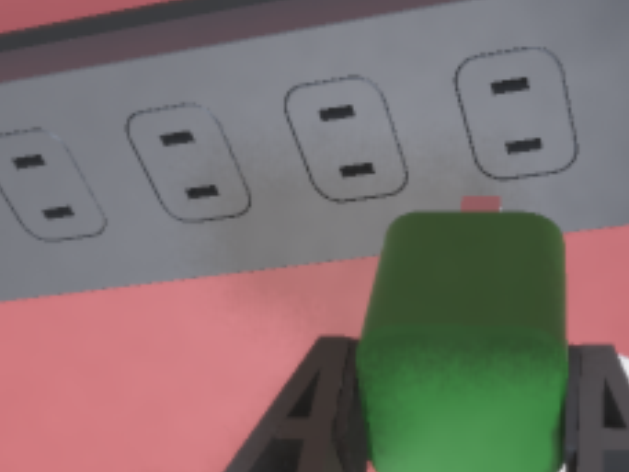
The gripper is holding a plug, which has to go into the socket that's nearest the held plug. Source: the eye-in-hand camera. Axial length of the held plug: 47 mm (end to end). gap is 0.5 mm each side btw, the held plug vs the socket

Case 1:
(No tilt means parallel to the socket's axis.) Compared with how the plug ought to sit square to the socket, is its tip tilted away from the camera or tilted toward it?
Away from the camera
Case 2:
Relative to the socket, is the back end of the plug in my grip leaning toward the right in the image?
Yes
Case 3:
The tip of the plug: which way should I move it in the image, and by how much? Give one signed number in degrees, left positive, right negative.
-5°
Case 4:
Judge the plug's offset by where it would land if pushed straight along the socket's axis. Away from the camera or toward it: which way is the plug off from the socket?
away
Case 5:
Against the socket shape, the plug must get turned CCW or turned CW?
CCW
